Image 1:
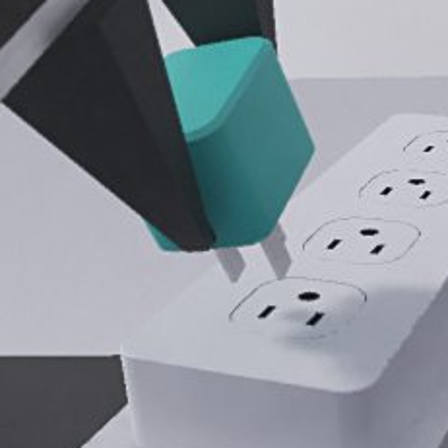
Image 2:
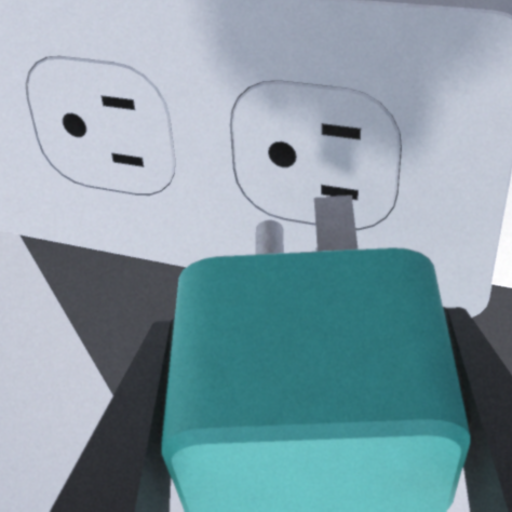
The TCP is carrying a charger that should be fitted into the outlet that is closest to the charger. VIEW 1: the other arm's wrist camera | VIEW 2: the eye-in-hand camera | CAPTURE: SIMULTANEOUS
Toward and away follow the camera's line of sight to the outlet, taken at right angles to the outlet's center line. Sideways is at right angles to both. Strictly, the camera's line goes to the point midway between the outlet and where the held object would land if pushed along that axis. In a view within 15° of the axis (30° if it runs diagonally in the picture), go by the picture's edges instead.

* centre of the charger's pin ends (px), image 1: x=270, y=259
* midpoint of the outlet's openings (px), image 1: x=299, y=306
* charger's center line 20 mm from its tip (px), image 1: x=236, y=191
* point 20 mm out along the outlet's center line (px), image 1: x=294, y=228
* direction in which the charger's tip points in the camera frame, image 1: [0.32, 0.68, 0.66]
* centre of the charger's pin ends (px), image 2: x=303, y=225
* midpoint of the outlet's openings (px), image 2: x=312, y=159
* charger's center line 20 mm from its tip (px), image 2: x=308, y=320
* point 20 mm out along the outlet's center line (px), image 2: x=278, y=219
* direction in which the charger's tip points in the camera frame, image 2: [-0.01, -0.73, 0.69]
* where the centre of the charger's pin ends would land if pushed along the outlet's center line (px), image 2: x=322, y=188
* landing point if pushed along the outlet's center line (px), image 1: x=273, y=306

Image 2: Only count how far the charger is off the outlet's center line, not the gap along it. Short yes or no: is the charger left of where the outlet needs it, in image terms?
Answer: No

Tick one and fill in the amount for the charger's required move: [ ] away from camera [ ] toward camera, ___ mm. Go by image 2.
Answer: Toward camera, 5 mm

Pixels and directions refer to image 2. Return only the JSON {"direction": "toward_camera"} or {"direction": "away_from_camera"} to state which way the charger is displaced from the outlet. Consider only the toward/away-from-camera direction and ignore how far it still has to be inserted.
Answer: {"direction": "away_from_camera"}

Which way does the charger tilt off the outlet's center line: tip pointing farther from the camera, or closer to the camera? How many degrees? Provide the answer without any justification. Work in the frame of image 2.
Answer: 3 degrees closer

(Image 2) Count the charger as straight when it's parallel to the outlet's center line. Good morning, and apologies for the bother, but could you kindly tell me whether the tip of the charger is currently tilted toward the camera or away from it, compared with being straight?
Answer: Toward

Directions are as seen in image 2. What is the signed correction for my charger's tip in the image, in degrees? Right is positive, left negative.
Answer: 22°

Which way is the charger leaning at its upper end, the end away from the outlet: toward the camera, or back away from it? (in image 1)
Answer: Toward the camera

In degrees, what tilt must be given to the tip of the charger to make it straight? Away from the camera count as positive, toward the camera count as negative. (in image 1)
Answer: -12°

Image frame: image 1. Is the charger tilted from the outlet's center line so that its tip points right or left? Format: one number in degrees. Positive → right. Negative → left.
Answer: 19
